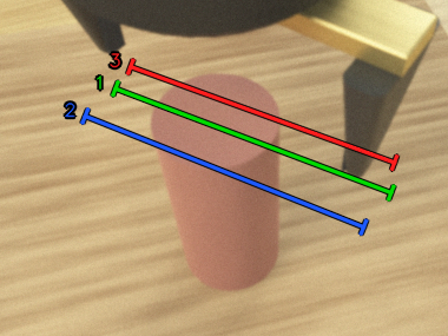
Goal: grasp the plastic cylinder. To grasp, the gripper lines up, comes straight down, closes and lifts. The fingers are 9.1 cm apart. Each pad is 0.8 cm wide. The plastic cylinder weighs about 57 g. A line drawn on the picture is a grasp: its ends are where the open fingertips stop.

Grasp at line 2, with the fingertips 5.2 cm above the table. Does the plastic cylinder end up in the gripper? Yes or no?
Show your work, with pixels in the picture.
Open fingertips: (85, 116) and (363, 227)
Way in: clear.
The fingers overlap it by 1.7 cm from their tips.
Width at the pads: 3.3 cm
Once gripped, the pads press on it head-on.
Weight: about 57 g
Center of mass: (225, 193), 0.4 cm horizontally from the middle of where it's gripped
The pads can hold that.
Answer: Yes
